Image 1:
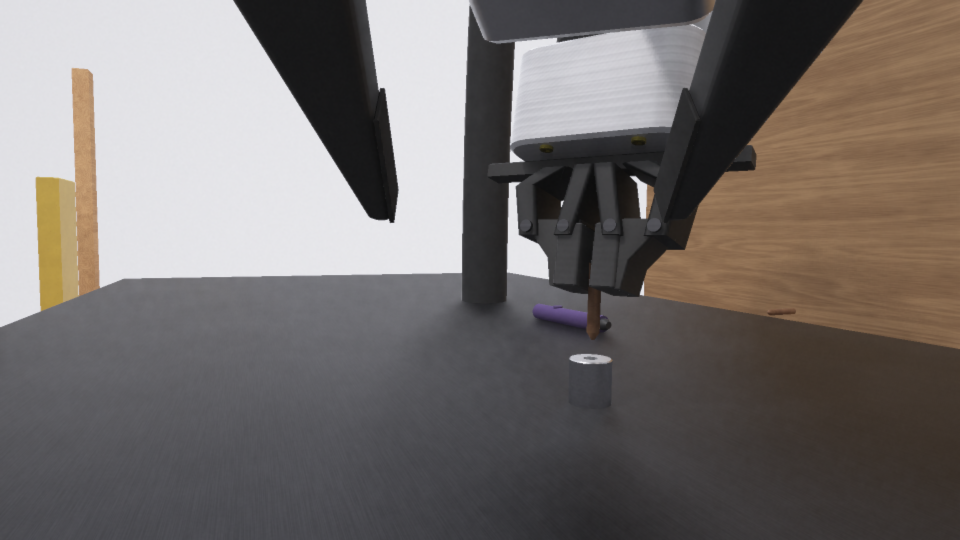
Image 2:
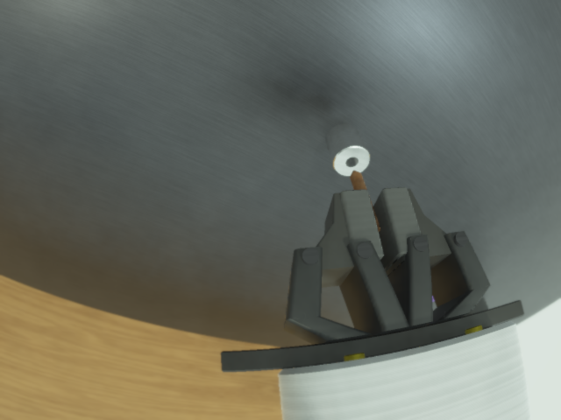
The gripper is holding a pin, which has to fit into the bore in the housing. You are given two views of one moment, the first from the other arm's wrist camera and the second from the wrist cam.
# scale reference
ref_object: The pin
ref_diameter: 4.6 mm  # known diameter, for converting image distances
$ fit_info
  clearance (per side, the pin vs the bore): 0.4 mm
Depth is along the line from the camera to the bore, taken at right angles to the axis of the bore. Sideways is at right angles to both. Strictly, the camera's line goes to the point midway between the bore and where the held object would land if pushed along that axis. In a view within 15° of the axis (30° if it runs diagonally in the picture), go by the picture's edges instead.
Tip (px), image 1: [592, 339]
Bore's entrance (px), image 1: [590, 358]
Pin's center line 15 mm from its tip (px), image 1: [594, 298]
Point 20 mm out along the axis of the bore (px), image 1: [591, 303]
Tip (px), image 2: [353, 171]
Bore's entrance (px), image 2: [352, 162]
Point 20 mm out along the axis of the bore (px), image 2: [365, 198]
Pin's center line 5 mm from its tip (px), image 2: [357, 180]
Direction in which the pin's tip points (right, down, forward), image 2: [-0.09, -0.78, 0.62]
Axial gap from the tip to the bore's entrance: 7.1 mm
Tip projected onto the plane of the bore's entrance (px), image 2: [349, 159]
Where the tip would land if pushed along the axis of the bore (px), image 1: [592, 359]
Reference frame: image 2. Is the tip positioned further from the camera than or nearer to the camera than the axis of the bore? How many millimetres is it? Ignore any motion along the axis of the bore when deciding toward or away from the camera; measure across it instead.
Nearer, 1.9 mm
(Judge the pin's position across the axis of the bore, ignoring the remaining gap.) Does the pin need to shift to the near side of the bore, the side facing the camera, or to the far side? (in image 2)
far
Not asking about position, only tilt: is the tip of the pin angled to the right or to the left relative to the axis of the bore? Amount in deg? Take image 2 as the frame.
Right, 0.9°
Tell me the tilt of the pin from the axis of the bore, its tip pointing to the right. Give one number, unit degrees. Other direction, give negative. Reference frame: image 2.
0.9
